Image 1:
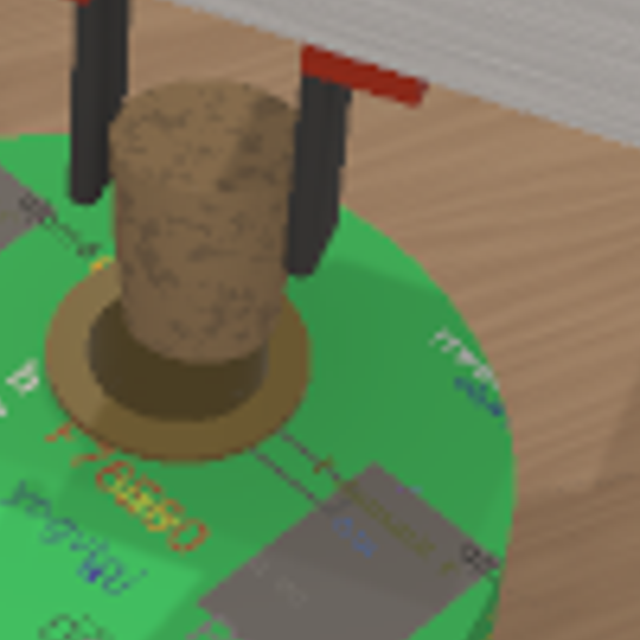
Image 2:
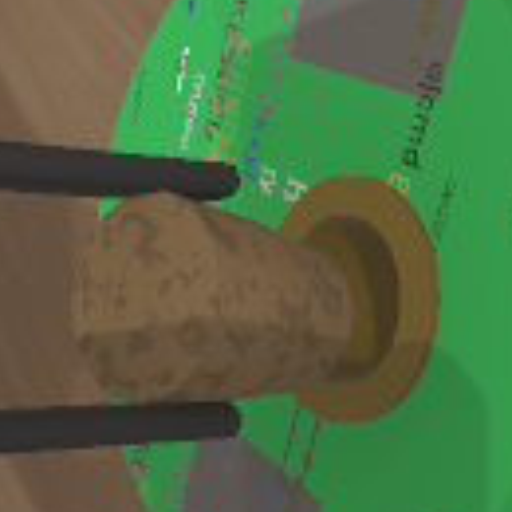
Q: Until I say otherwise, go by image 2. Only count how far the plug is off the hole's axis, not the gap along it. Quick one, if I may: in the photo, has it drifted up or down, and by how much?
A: Down, 2.6 mm
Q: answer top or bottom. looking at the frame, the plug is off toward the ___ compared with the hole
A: bottom
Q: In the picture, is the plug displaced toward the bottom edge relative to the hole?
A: Yes
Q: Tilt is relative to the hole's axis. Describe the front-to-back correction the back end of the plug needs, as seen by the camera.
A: Leaning away from the camera
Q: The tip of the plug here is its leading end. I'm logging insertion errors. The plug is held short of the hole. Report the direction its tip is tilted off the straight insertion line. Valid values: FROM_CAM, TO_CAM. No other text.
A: FROM_CAM
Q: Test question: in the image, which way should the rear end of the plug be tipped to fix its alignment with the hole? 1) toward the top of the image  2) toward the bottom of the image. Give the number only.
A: 2
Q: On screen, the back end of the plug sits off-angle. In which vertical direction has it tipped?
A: Up
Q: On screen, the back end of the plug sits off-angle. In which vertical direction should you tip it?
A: Down
